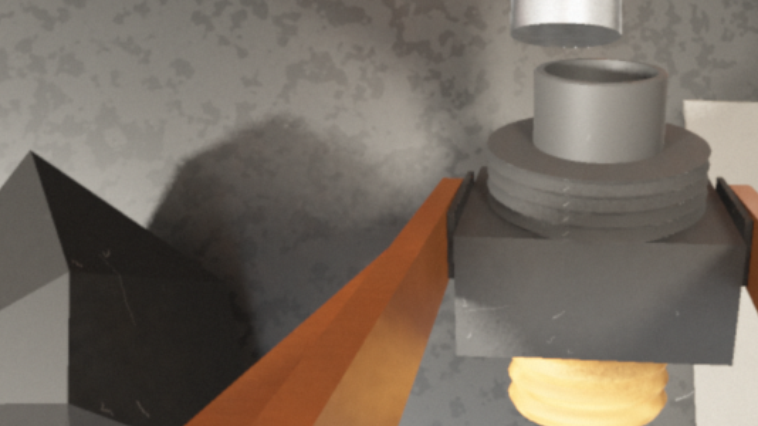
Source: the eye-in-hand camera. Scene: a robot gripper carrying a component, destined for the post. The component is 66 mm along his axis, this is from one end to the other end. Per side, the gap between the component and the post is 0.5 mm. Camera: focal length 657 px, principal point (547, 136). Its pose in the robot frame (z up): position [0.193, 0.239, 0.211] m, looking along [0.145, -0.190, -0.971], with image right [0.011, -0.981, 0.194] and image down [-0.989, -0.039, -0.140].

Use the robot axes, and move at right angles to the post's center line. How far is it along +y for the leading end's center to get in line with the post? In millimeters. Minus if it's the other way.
+6.4

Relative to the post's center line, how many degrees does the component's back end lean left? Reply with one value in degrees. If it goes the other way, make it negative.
+1

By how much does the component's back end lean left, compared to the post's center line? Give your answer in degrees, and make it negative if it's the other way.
+1

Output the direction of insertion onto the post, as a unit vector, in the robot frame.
[1.00, 0.00, 0.07]

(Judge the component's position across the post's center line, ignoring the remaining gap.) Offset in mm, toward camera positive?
-2.6 mm

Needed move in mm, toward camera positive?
2.6 mm

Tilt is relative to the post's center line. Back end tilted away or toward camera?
away

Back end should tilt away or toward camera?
toward

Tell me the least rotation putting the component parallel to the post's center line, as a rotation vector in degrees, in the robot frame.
[0, 21, -4]

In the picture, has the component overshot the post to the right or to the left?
It has overshot to the right.
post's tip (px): (565, 36)
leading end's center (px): (601, 69)
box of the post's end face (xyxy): [510, 21, 621, 47]
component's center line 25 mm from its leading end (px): (595, 208)
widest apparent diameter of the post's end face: 111 px
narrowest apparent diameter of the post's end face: 26 px
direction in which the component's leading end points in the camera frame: [0.02, -0.96, -0.29]
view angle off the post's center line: 77°
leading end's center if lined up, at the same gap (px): (564, 66)
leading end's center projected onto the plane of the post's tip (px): (601, 40)
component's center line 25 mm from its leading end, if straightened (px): (598, 220)
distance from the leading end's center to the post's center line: 6.5 mm
